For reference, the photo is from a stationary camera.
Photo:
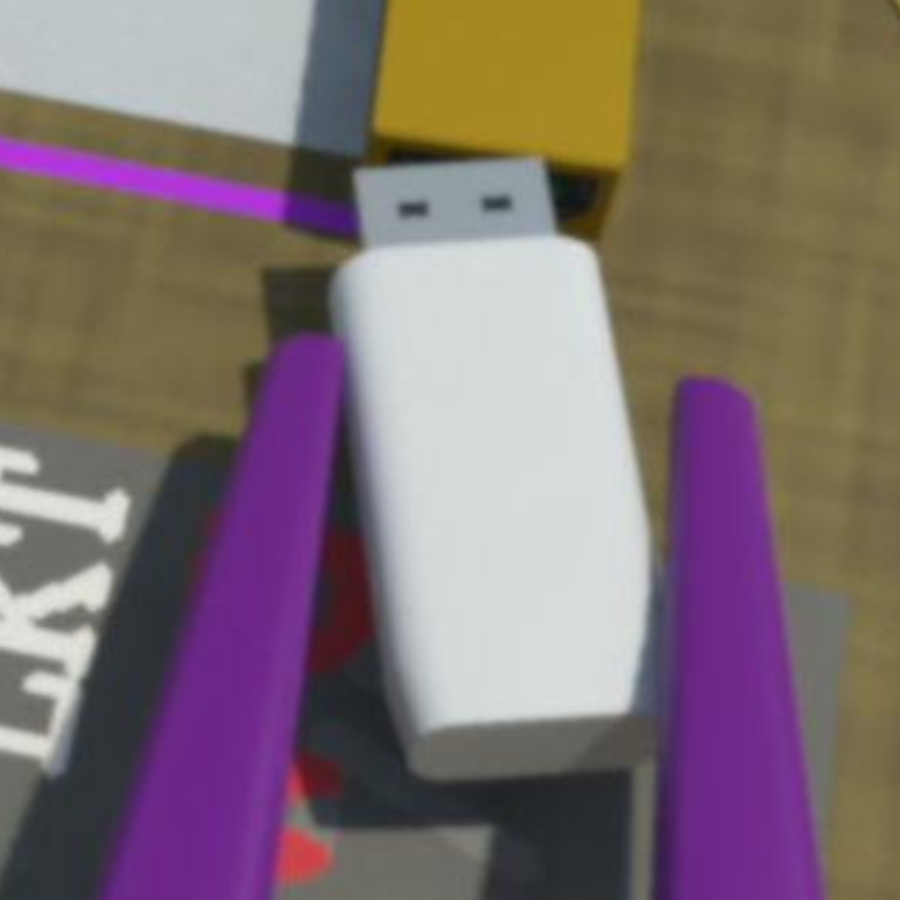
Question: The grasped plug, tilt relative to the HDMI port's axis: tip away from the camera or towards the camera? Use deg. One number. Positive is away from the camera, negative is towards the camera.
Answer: -1.5
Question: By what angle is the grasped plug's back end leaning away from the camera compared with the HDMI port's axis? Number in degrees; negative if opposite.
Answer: 1.5
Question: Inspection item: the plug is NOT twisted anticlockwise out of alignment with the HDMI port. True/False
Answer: False
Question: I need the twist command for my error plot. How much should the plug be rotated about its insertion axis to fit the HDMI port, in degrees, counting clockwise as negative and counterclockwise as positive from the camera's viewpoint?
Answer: -4.2°
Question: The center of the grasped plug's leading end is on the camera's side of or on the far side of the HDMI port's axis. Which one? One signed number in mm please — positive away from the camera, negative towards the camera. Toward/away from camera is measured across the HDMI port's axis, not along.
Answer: -4
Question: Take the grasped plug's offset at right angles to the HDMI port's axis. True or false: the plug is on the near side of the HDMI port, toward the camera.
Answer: True
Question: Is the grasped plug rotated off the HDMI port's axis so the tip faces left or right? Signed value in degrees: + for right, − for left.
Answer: -12.6
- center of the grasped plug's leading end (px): [444, 180]
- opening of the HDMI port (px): [488, 189]
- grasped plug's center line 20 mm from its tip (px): [481, 397]
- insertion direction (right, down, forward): [0.17, -0.83, 0.53]
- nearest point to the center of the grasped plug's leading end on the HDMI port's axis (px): [485, 216]
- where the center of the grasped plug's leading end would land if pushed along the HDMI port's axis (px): [448, 153]
